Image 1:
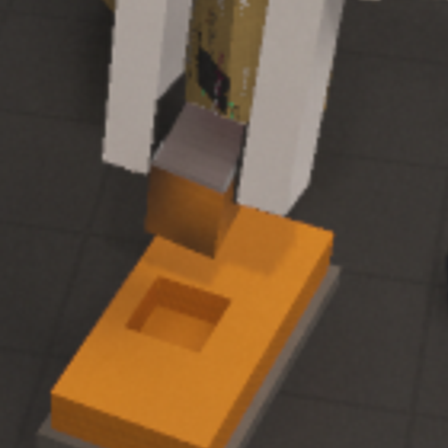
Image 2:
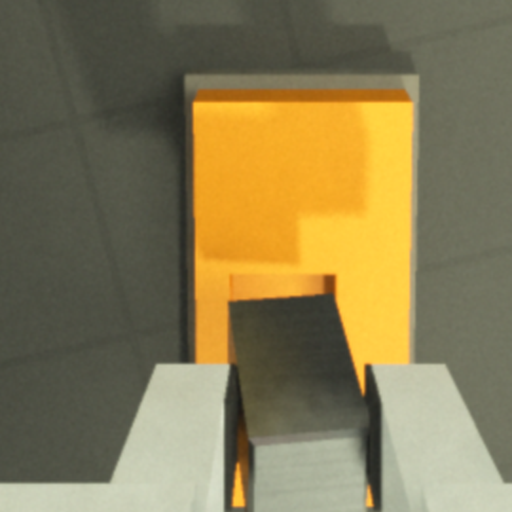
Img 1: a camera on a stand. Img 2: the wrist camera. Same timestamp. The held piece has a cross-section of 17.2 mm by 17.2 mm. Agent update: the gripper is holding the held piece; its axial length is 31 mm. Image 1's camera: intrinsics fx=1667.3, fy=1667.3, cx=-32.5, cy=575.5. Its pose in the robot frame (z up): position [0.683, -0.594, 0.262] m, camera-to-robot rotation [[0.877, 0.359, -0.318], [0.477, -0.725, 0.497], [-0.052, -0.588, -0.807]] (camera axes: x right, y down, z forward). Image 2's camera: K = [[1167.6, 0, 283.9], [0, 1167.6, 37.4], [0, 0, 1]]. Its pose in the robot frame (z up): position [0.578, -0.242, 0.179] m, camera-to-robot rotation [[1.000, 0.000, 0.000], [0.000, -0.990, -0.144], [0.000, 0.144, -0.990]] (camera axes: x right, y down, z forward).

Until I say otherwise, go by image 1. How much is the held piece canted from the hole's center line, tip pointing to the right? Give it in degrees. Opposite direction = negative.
-1
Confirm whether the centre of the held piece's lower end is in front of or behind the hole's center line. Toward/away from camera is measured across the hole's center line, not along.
Behind
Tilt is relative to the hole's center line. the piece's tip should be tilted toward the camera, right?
yes
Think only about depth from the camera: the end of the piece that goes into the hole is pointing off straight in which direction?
Away from the camera
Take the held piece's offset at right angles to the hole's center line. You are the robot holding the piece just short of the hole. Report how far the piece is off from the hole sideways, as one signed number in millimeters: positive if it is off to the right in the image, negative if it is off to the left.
+2.2 mm
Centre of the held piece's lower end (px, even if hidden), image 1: (195, 216)
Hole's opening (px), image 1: (178, 313)
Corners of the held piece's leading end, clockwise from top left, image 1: (179, 176), (240, 201), (211, 257), (149, 231)
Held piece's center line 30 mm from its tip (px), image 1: (203, 147)
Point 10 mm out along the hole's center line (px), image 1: (180, 283)
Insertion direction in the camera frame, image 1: [0.05, 0.59, 0.81]
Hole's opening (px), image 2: (283, 324)
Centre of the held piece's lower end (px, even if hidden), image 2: (279, 336)
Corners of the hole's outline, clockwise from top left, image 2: (229, 273), (336, 273), (336, 375), (230, 375)
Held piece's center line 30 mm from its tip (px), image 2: (308, 477)
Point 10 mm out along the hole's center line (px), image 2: (283, 347)
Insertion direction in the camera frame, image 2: [0.00, -0.14, 0.99]
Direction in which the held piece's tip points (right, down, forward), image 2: [-0.14, -0.43, 0.89]
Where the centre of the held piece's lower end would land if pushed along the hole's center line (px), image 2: (279, 284)
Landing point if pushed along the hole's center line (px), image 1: (189, 291)
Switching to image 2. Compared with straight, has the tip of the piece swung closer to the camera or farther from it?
closer
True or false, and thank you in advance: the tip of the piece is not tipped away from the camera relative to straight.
True
